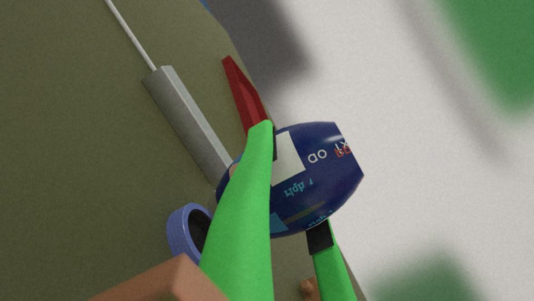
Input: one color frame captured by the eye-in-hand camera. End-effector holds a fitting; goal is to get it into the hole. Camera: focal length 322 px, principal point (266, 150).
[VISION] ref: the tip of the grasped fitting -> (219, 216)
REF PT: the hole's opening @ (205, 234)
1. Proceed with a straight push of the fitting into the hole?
No. Move the fitting 5.1 mm down in the image. Then guide it straight in.
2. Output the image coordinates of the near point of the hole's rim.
(193, 241)
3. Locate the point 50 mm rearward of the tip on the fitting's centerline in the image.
(296, 176)
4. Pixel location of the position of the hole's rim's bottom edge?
(217, 258)
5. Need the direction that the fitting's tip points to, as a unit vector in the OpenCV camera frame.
[-0.86, 0.48, 0.20]
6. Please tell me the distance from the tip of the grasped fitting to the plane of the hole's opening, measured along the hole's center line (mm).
12.5 mm
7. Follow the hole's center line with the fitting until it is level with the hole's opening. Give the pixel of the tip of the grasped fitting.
(201, 226)
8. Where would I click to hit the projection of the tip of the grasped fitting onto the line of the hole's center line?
(223, 225)
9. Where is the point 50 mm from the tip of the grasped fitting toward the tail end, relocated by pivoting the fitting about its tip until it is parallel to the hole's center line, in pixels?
(296, 175)
